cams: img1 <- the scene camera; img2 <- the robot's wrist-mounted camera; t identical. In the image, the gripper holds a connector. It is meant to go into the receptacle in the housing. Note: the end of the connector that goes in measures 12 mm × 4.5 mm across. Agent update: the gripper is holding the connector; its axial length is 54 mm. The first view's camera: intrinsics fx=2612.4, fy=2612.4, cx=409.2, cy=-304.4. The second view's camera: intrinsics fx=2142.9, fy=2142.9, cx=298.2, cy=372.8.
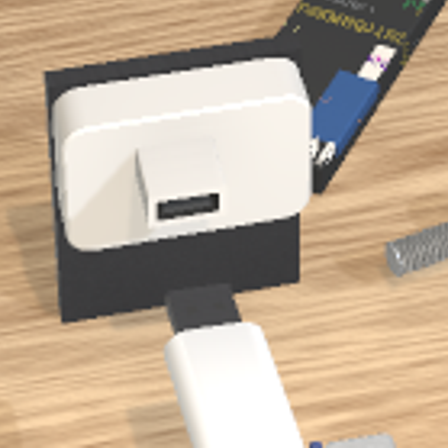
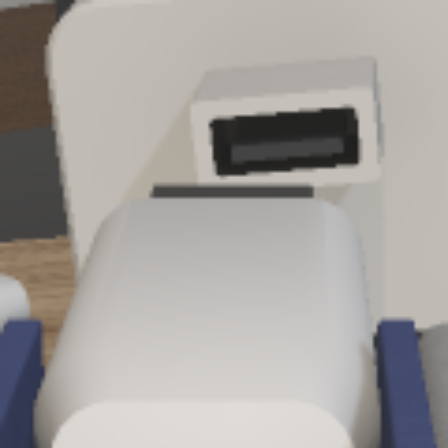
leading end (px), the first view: (196,294)
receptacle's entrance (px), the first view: (187,206)
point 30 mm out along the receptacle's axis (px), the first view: (218,320)
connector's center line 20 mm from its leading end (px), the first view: (223,373)
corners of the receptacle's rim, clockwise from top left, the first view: (155,202), (219,192), (219,210), (156,221)
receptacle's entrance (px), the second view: (285,141)
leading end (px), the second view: (233,212)
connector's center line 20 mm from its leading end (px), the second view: (224,285)
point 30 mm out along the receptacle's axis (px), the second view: (261,235)
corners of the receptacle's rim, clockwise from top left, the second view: (208,118), (356,106), (361,164), (215,177)
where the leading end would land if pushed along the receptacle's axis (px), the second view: (254,143)
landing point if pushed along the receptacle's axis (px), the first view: (174,208)
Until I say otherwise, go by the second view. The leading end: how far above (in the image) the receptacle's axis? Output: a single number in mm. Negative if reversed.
-0.2
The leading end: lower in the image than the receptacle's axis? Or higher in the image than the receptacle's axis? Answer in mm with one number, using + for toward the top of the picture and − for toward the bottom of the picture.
-0.2
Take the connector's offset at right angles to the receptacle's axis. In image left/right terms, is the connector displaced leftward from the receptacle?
Yes
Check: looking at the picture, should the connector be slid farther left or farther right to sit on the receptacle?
Farther right
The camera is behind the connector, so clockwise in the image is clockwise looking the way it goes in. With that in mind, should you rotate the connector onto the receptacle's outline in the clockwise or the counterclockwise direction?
Rotate it in the counterclockwise direction.
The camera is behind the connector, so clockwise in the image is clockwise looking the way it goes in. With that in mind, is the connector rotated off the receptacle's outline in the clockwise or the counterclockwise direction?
It's rotated off in the clockwise direction.
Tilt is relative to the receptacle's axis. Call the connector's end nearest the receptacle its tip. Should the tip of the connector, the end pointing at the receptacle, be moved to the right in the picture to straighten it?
Yes
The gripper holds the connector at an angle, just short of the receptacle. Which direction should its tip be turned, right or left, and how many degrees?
Right, 3 degrees
